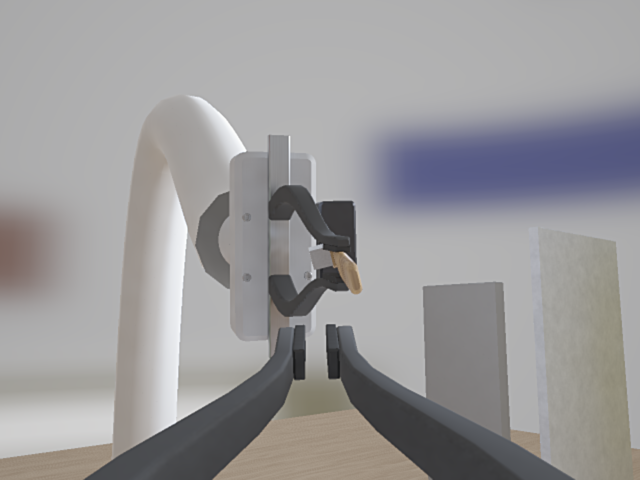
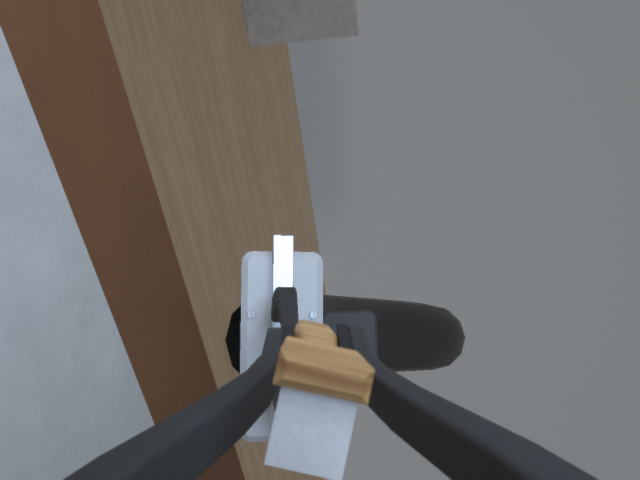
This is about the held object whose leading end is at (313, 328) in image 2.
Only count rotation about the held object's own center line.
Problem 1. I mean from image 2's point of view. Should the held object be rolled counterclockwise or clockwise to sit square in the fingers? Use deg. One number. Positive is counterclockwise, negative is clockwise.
13.9

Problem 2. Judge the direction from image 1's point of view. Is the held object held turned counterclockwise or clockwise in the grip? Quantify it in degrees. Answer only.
13.9 degrees counterclockwise

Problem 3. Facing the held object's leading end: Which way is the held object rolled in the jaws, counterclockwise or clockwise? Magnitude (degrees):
13.9 degrees counterclockwise
